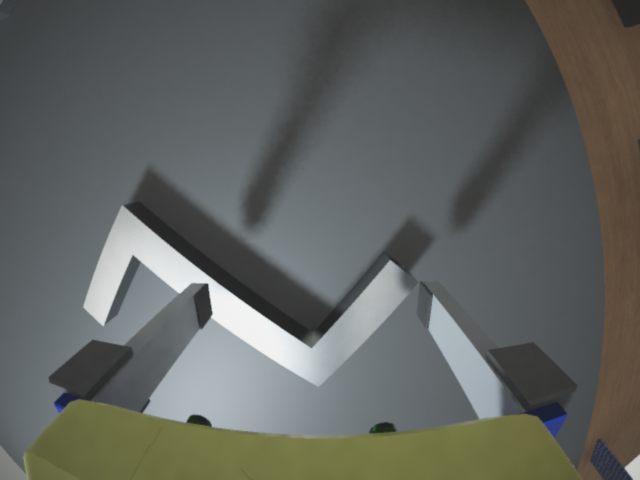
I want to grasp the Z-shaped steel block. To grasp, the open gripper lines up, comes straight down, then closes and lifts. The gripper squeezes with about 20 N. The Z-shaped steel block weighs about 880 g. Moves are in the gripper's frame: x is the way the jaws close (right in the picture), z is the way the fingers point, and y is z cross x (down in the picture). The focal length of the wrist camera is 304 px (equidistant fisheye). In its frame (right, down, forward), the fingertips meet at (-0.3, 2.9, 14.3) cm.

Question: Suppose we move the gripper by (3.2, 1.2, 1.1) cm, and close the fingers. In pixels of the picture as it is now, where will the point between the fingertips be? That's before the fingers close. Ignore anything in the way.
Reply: (375, 311)

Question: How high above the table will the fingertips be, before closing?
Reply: 2.2 cm

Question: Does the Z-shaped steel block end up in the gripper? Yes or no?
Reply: No

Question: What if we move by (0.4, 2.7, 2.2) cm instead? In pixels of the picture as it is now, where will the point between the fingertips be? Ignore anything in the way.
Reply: (322, 327)
